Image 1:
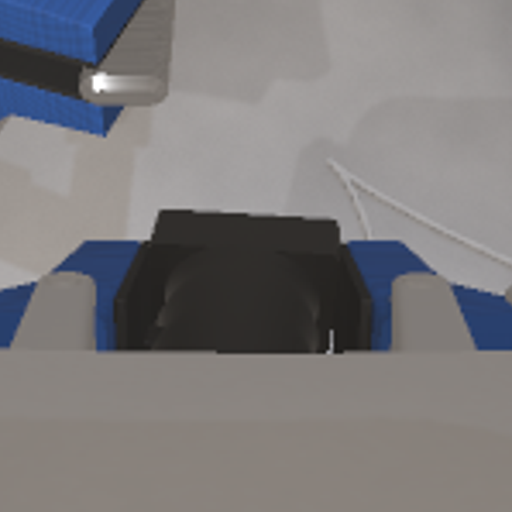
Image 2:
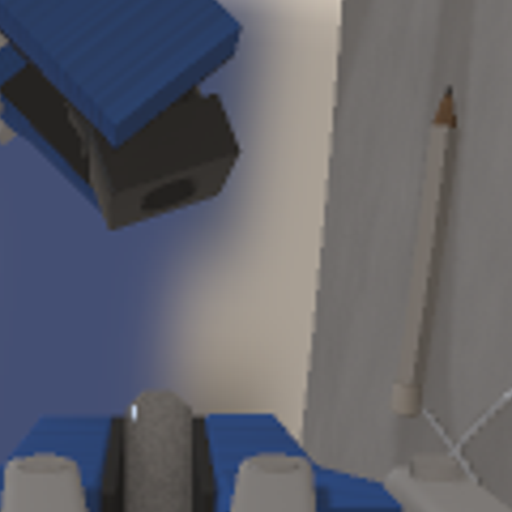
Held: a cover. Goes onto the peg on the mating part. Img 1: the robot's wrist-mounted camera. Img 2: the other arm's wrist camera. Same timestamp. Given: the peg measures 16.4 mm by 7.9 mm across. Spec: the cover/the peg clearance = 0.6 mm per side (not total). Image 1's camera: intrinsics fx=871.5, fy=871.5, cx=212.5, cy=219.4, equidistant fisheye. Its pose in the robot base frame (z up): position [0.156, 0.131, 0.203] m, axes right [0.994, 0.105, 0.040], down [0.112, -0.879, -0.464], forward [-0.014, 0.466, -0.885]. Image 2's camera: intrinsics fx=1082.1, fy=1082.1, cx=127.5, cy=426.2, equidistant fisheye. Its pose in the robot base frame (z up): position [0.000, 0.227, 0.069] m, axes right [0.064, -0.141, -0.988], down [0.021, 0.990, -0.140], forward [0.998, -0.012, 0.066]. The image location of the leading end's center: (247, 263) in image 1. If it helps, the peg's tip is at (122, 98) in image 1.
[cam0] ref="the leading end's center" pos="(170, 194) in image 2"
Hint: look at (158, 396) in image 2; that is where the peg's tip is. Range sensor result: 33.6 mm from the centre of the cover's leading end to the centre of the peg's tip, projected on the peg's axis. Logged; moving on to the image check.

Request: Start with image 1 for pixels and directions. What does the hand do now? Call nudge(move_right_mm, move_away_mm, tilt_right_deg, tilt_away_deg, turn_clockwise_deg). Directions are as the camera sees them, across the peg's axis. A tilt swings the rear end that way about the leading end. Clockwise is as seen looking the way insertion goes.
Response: nudge(-22.6, -0.9, 7, 19, 3)
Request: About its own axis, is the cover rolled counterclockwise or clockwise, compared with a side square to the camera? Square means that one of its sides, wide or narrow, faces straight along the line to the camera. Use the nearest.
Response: Counterclockwise
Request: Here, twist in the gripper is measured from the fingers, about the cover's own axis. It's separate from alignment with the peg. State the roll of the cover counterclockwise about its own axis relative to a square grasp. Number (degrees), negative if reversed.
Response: -1
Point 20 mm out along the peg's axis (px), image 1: (112, 184)
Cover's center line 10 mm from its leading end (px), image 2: (148, 134)
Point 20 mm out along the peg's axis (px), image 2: (157, 241)
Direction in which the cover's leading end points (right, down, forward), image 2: [0.33, 0.94, 0.00]
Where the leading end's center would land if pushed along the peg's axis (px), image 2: (172, 415)
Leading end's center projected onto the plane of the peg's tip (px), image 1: (246, 108)
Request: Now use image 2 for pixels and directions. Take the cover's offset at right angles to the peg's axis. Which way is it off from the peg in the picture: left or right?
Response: Right
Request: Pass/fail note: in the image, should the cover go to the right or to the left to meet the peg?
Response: To the left
